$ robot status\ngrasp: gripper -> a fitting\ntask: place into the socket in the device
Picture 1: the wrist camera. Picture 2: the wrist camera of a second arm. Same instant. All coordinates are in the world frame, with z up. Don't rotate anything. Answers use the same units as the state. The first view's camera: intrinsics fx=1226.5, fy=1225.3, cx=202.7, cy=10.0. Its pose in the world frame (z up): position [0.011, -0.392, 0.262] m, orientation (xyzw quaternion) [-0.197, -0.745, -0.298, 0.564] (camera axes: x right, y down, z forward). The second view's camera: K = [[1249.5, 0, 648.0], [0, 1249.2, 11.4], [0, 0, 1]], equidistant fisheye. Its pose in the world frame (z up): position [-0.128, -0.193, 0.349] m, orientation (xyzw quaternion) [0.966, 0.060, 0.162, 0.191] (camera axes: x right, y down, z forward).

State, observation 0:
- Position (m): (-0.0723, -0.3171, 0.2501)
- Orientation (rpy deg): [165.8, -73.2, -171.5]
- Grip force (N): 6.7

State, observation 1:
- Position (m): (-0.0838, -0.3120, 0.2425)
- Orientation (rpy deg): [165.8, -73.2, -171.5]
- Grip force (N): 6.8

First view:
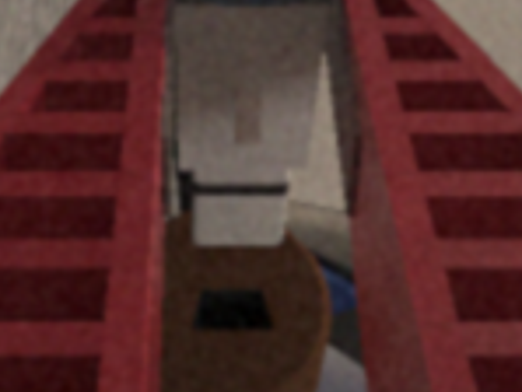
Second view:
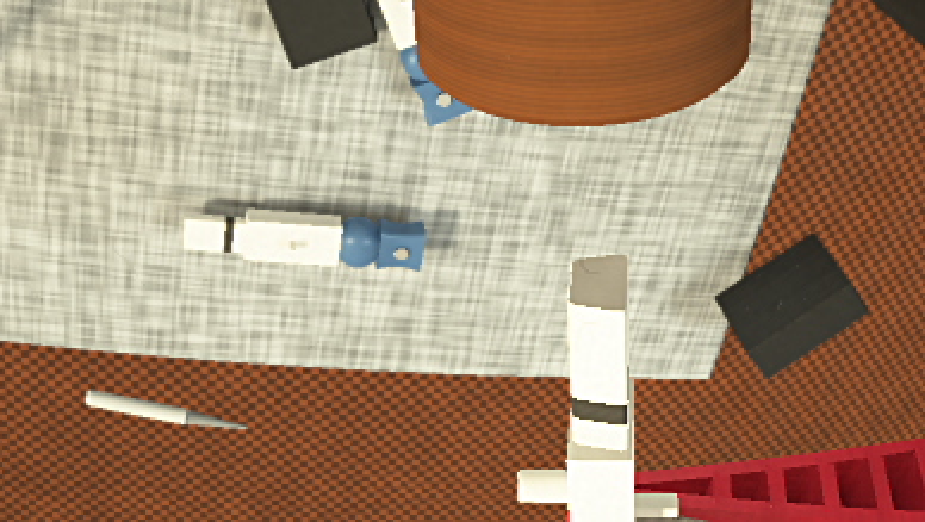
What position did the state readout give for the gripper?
(-0.0838, -0.3120, 0.2425)
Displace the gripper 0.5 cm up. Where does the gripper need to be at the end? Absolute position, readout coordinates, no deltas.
(-0.0838, -0.3120, 0.2475)
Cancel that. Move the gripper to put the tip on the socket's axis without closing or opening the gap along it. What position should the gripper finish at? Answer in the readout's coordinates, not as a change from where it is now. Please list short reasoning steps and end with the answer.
Now at (-0.0838, -0.3120, 0.2425)
Move by (-0.0001, 0.0000, -0.0001)
x: -0.0838 - 0.0001 = -0.0839
y: -0.3120 + 0.0000 = -0.3120
z: 0.2425 - 0.0001 = 0.2424
So: (-0.0839, -0.3120, 0.2424)
